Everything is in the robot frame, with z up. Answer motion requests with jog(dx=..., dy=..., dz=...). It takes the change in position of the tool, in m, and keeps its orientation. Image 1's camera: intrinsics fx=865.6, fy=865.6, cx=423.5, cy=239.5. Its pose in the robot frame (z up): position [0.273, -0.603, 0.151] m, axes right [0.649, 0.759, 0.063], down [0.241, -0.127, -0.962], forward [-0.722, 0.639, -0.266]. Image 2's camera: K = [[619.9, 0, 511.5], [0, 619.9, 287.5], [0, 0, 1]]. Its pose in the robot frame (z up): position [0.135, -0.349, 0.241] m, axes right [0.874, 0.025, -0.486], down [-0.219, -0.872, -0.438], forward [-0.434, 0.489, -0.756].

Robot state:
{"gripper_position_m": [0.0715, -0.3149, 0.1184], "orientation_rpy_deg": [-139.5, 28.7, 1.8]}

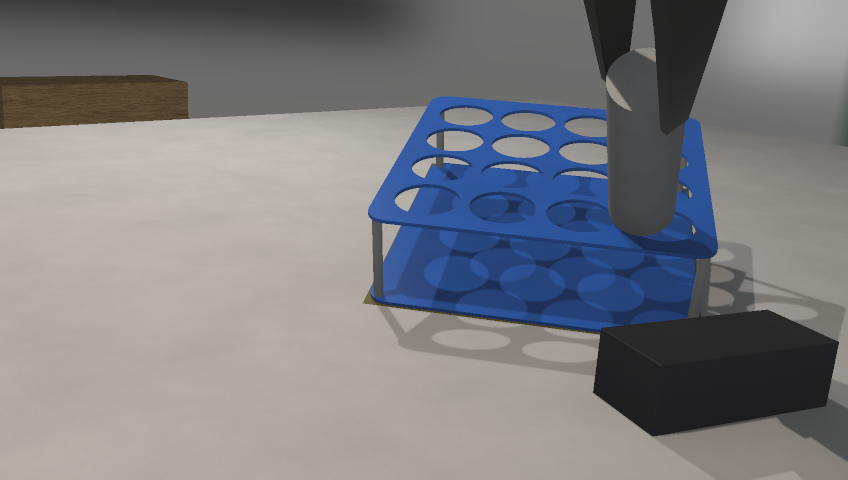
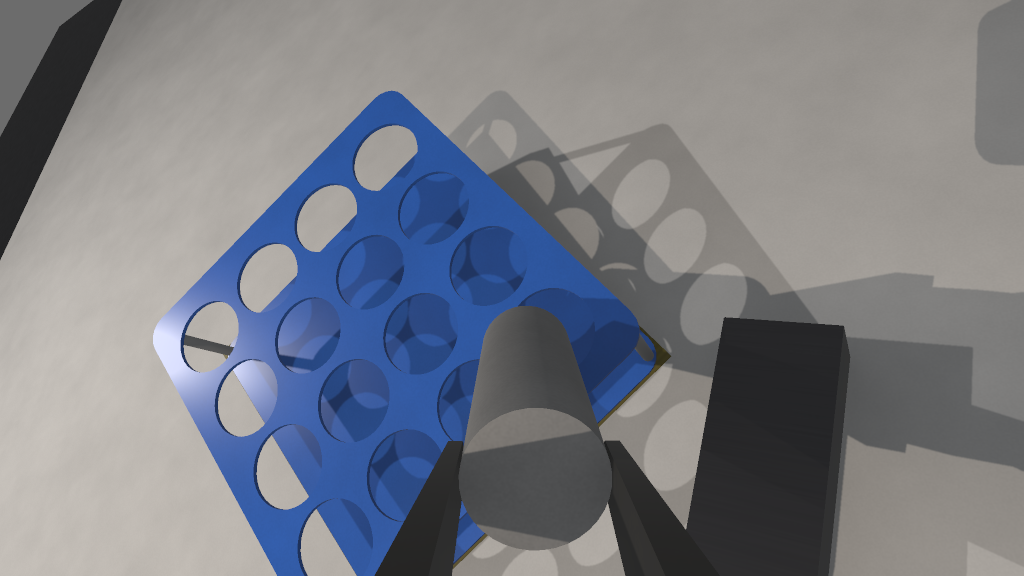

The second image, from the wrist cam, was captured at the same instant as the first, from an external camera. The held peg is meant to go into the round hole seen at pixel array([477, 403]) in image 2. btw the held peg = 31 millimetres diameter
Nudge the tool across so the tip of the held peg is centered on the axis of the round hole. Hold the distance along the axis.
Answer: jog(dx=-0.0231, dy=-0.0161, dz=0.0004)
